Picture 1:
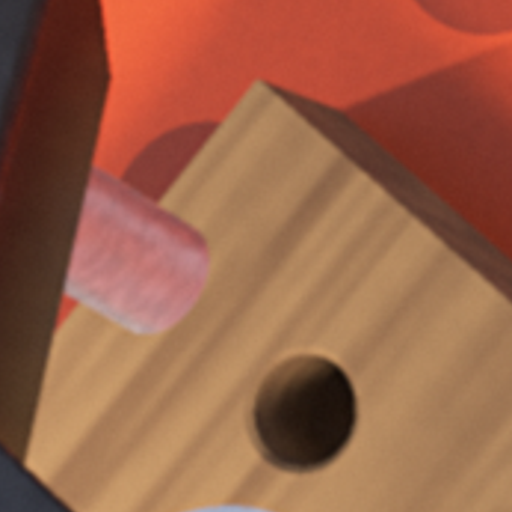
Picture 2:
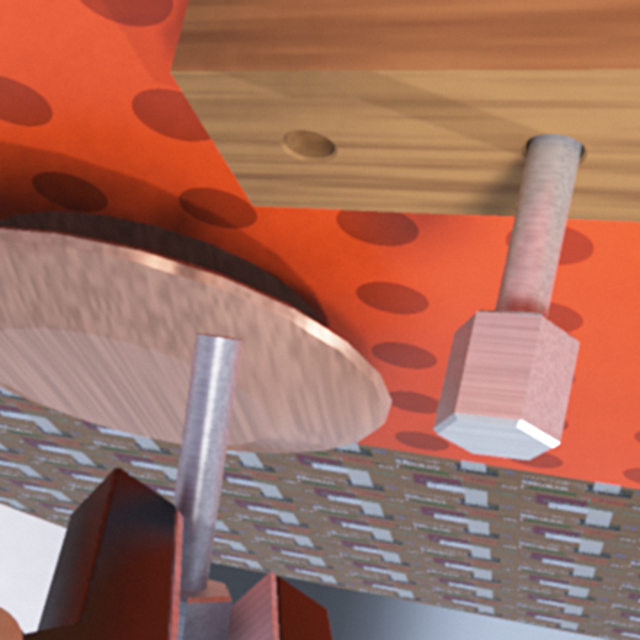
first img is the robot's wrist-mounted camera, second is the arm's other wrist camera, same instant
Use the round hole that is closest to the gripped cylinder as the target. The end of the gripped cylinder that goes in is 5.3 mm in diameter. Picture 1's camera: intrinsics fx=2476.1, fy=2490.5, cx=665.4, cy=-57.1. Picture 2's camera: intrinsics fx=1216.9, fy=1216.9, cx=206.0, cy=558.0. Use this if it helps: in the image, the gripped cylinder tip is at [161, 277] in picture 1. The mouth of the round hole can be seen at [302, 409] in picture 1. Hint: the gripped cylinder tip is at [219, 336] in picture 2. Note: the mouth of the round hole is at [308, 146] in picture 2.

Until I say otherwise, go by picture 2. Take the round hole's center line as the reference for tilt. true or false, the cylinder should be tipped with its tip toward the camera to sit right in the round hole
false
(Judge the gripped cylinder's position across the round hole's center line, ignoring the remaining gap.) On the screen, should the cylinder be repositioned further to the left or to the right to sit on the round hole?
It should be repositioned further to the right.
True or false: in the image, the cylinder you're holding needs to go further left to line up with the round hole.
False
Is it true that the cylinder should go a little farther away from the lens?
No
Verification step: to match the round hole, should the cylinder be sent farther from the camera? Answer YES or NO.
NO
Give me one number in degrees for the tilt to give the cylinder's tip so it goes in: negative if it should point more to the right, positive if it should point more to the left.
-6°
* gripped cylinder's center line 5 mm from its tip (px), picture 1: [88, 234]
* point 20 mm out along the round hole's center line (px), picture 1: [133, 398]
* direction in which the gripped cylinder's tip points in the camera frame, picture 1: [0.48, 0.47, 0.74]
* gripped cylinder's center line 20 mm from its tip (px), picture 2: [195, 510]
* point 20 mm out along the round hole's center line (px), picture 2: [268, 310]
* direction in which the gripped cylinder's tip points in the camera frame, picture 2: [0.14, -0.96, -0.22]
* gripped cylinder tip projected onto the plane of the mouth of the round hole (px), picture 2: [265, 152]
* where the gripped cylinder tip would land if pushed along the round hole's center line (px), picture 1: [350, 310]
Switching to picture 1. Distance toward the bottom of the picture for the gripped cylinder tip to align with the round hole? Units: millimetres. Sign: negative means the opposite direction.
5
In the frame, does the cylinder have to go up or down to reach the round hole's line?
It has to go down in the frame.
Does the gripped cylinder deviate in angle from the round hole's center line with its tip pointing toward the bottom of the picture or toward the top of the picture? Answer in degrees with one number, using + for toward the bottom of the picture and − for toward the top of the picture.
16
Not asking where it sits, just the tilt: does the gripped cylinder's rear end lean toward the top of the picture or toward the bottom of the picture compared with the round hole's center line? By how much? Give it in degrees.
16° up
